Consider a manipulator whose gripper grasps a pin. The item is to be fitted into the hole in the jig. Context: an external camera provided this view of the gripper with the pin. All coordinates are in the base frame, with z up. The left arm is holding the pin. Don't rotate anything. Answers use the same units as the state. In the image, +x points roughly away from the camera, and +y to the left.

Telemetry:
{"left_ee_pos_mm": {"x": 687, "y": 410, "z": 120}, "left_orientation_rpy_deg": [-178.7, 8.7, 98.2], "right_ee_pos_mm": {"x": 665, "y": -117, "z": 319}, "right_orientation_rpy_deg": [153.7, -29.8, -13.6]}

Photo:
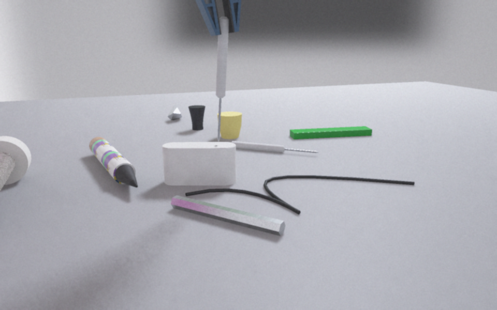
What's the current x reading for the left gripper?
687
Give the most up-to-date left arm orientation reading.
[-178.7, 8.7, 98.2]
